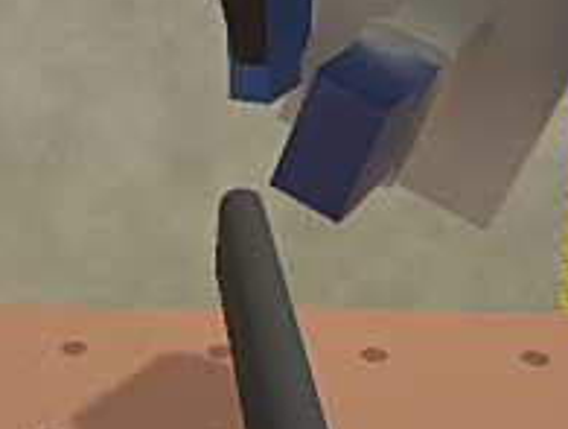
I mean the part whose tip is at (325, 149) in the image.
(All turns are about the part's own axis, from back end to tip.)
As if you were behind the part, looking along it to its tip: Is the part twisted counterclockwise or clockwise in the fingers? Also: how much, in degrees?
Counterclockwise, 22°

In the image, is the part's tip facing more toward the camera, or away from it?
Toward

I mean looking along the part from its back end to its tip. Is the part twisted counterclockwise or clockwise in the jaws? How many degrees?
Counterclockwise, 22°

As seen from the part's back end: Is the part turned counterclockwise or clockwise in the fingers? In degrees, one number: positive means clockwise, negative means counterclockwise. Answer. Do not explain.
-22

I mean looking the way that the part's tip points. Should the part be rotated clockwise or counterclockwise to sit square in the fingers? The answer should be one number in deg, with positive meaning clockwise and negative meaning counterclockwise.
22
